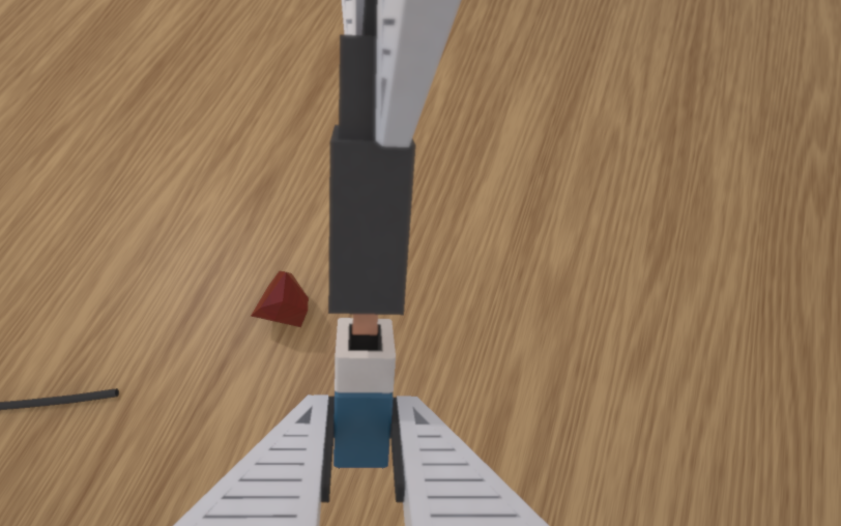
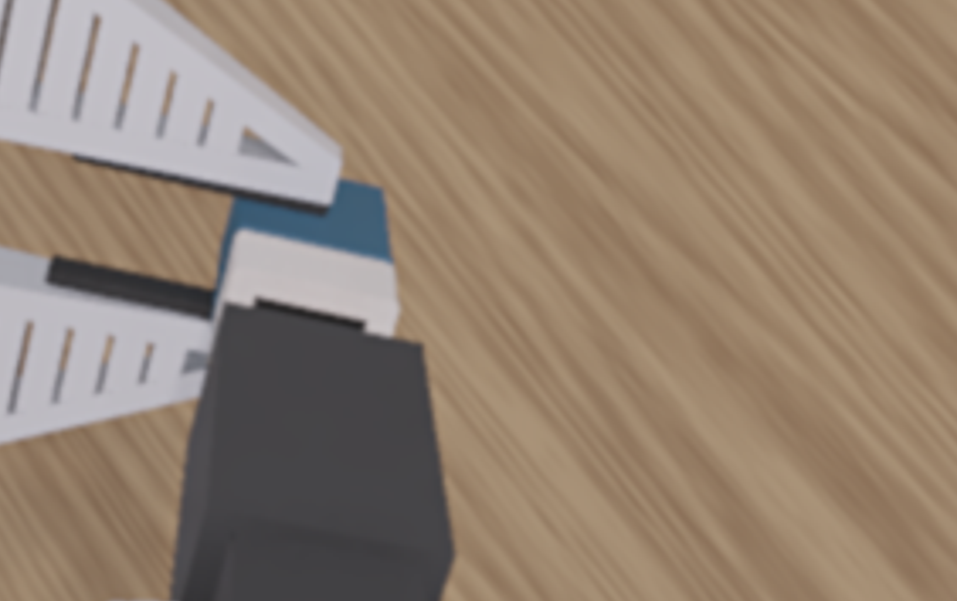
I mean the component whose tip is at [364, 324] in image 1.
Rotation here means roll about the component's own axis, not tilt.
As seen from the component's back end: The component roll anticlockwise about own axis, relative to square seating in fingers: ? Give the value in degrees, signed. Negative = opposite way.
-11.4
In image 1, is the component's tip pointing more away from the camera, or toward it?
Away
